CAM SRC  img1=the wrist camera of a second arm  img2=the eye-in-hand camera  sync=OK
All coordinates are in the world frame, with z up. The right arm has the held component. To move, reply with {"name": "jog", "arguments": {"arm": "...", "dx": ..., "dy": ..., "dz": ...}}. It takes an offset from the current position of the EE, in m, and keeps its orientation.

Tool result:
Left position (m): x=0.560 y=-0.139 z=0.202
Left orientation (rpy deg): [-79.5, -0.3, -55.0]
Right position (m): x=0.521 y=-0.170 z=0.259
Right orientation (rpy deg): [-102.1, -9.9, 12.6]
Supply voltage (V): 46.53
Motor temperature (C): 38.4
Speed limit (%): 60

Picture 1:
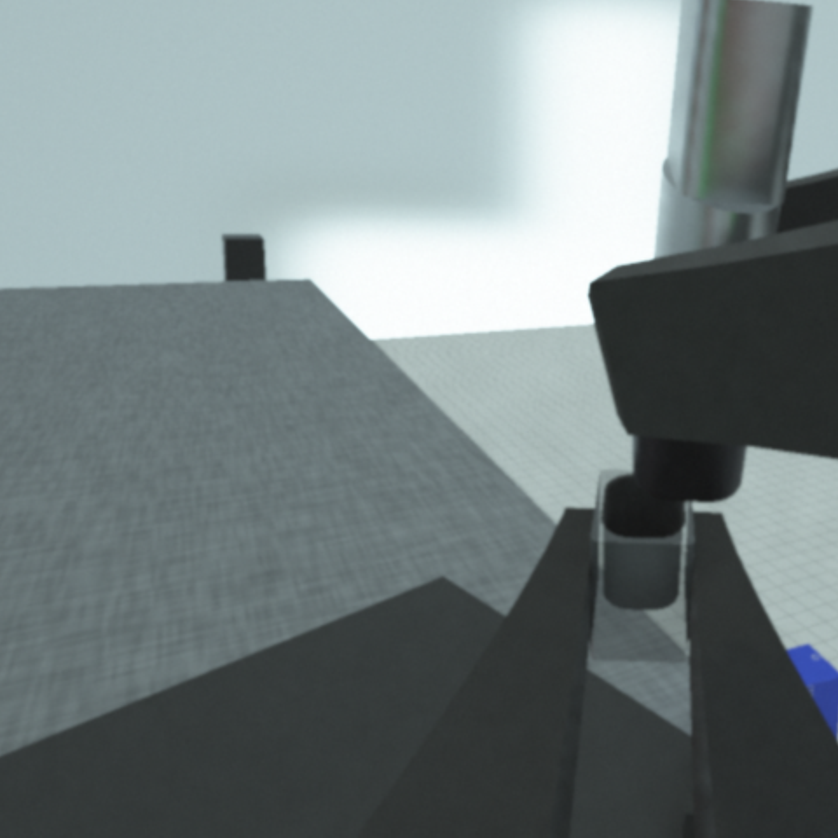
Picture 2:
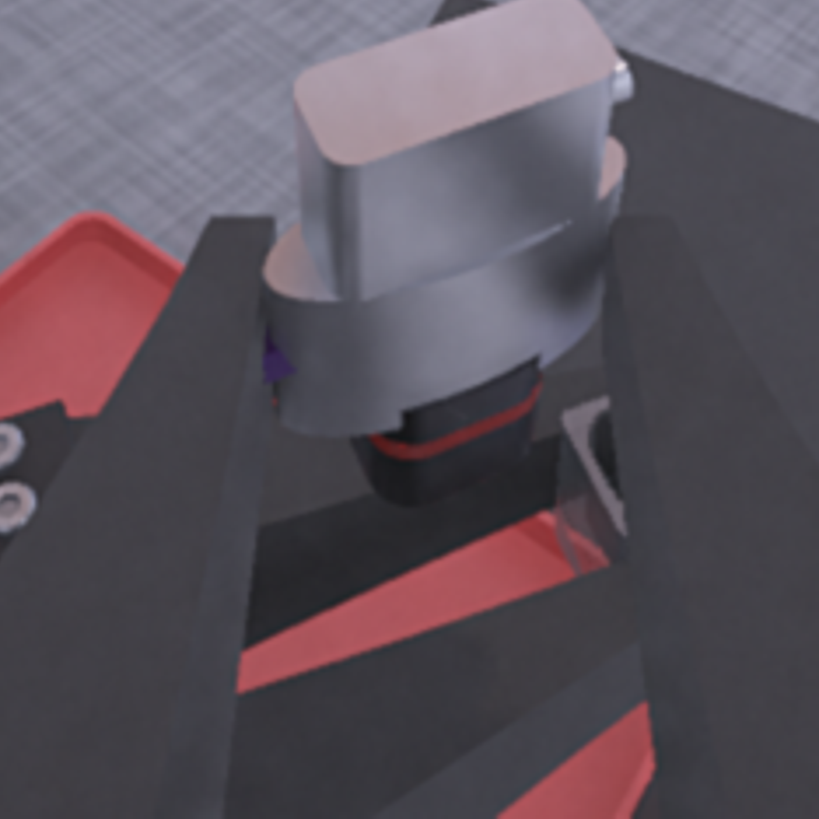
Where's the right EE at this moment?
x=0.521 y=-0.170 z=0.259
